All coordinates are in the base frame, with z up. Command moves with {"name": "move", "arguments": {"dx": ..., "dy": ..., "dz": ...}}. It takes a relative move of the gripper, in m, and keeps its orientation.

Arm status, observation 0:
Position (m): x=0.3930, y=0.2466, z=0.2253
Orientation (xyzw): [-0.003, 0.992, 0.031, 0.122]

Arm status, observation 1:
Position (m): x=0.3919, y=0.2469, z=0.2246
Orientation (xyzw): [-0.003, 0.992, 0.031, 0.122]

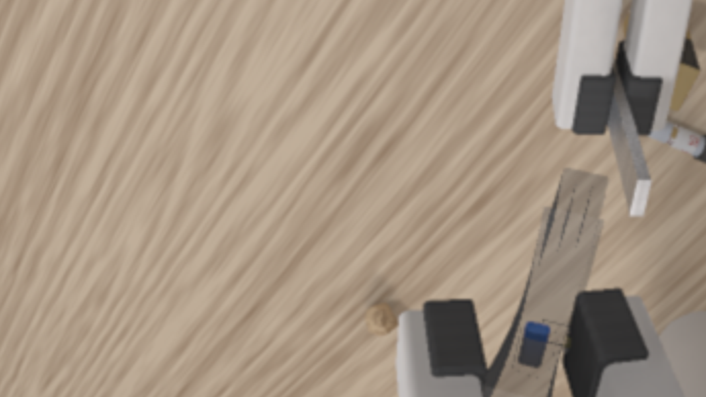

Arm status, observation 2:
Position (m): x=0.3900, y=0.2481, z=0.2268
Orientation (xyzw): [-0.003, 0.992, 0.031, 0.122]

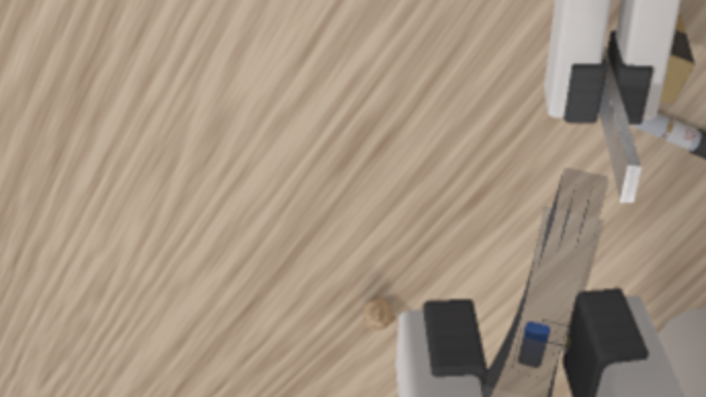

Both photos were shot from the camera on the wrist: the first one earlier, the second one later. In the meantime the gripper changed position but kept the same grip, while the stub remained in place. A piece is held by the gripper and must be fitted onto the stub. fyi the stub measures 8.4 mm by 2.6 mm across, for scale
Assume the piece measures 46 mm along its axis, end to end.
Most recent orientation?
[-0.003, 0.992, 0.031, 0.122]

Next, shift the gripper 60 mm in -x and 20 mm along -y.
{"name": "move", "arguments": {"dx": -0.0600, "dy": -0.0200, "dz": 0.0000}}
